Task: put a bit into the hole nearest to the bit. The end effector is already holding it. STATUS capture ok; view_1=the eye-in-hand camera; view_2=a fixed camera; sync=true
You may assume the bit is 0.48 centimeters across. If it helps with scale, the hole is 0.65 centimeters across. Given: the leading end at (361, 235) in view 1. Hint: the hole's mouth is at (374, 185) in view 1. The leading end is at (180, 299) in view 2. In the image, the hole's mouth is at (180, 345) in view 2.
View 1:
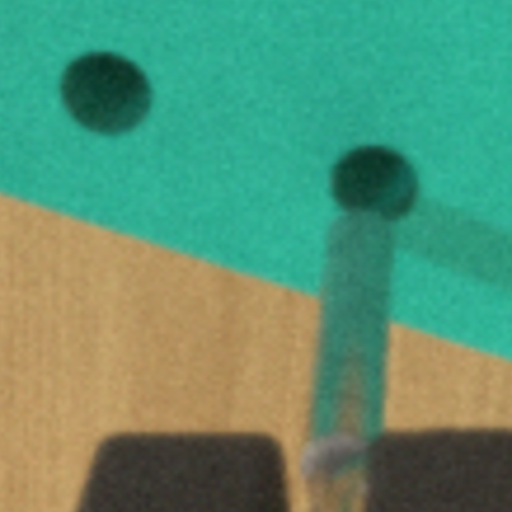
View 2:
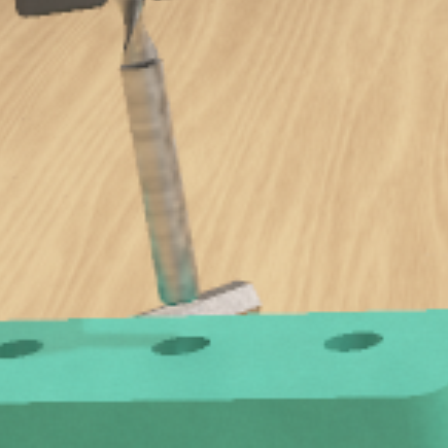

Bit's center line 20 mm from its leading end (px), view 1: (346, 400)
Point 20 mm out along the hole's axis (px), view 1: (352, 337)
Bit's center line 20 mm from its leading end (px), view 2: (151, 123)
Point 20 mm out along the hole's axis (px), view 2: (156, 168)
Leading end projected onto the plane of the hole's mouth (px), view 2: (186, 340)
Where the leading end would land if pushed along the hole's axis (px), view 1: (366, 203)
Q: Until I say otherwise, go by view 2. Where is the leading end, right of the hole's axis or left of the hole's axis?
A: Right
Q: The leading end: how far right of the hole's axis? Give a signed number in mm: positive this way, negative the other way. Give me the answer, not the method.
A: 1
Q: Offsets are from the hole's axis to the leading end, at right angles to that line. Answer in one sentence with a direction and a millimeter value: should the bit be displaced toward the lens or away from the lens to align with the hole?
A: It should be displaced 1 mm toward the lens.
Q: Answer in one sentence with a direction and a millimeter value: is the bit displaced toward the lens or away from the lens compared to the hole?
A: It is displaced 1 mm away from the lens.
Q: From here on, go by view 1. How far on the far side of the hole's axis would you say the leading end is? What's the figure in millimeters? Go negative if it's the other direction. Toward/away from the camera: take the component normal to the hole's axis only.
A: 2
